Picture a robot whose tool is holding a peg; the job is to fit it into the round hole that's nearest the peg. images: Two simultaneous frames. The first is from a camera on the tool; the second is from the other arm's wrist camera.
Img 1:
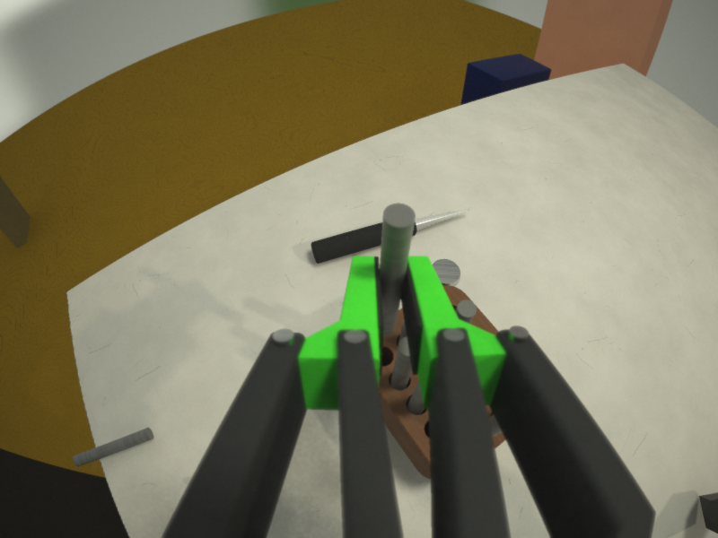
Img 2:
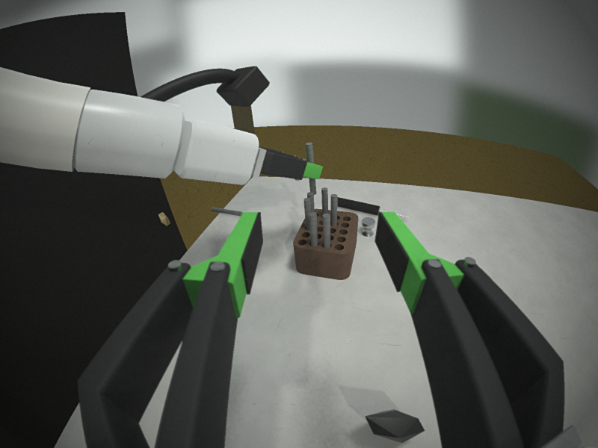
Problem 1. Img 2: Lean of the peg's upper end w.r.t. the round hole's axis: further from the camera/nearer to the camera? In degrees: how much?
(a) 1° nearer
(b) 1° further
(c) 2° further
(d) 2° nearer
d
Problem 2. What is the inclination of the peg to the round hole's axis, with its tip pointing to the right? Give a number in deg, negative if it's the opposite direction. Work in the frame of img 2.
2
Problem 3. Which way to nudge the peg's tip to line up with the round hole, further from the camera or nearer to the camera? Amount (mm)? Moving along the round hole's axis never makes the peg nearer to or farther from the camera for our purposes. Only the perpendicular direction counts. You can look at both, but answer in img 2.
0.2 mm nearer
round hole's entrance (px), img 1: (382, 356)
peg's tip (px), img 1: (385, 326)
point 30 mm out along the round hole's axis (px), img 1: (385, 329)
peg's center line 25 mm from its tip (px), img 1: (389, 296)
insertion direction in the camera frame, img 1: [0.02, 0.58, 0.81]
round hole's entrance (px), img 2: (314, 215)
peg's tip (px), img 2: (313, 193)
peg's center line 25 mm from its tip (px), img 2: (311, 175)
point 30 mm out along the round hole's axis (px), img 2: (313, 195)
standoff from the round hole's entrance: 33.3 mm
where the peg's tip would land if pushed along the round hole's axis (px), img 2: (314, 215)
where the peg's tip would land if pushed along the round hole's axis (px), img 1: (382, 356)
